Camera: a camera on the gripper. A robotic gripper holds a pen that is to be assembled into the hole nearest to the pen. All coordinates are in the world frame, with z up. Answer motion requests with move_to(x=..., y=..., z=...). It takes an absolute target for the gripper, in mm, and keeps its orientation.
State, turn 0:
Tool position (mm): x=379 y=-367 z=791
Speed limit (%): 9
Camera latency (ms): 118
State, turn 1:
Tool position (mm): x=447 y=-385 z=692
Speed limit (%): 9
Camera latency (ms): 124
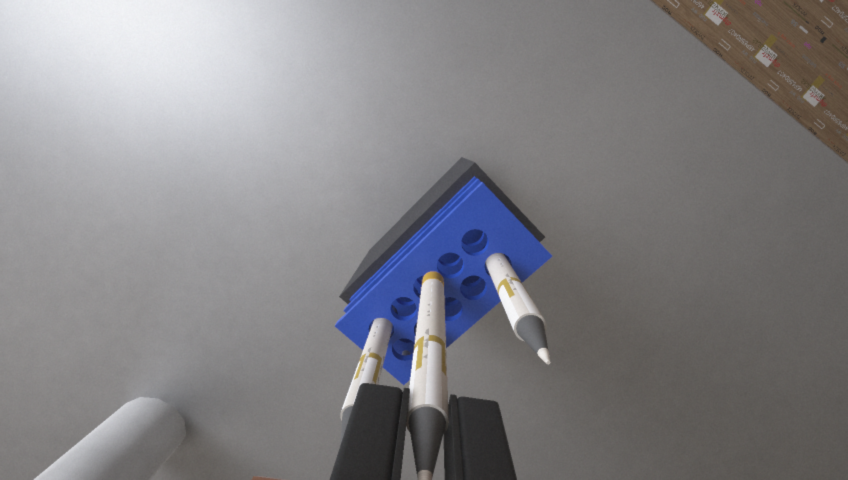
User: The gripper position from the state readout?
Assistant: x=447 y=-385 z=692
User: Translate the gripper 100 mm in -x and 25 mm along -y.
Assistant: move_to(x=347, y=-410, z=692)
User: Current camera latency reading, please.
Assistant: 124 ms
